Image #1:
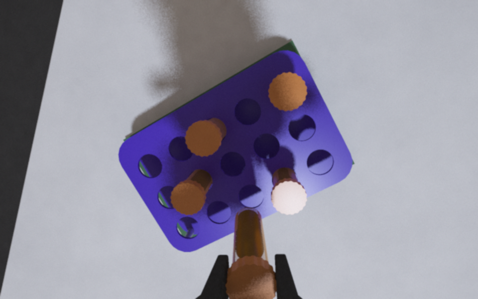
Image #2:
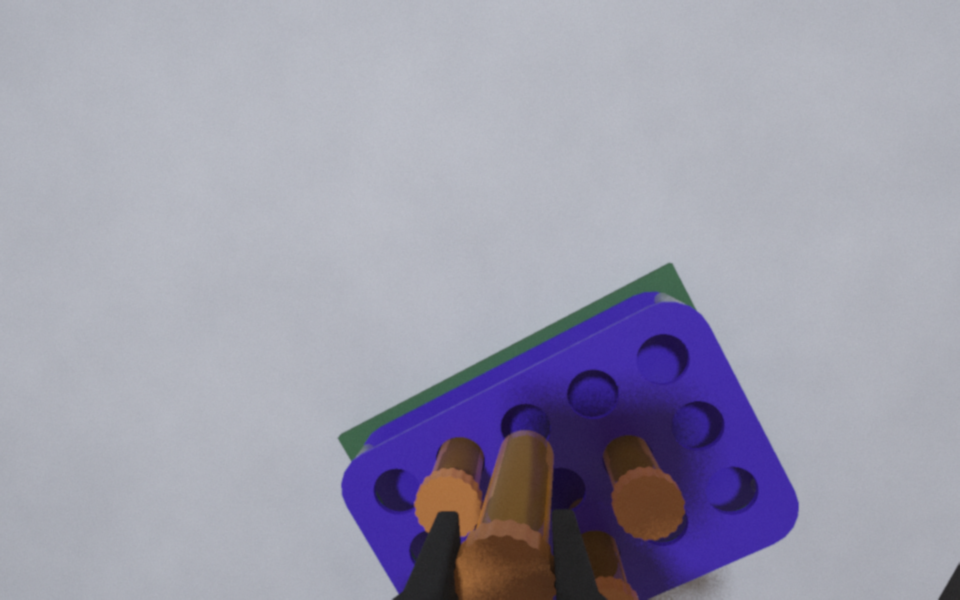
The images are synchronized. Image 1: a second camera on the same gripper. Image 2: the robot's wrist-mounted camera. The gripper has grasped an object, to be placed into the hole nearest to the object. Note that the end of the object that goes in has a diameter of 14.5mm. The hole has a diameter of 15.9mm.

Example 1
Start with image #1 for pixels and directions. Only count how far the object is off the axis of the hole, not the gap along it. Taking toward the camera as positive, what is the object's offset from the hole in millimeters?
-2.5 mm
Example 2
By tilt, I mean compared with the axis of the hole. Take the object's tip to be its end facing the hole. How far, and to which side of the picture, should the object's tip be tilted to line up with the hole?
4.3° to the right
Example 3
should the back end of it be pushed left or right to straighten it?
left
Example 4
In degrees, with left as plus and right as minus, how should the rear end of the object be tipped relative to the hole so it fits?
+4.3°
